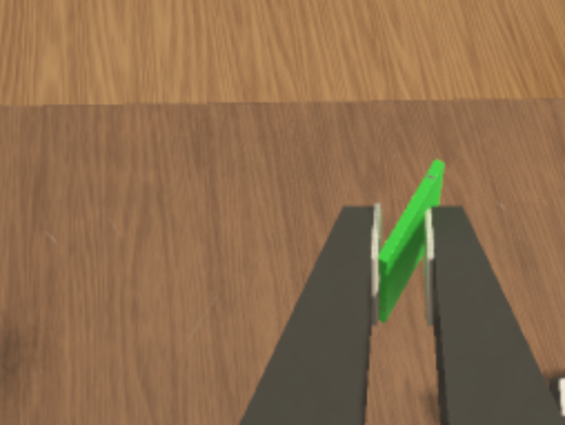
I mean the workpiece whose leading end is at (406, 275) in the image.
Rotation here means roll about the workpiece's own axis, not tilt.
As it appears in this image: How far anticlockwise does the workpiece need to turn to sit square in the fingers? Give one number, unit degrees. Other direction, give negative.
28
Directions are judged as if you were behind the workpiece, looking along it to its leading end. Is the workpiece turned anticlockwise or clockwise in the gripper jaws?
Clockwise
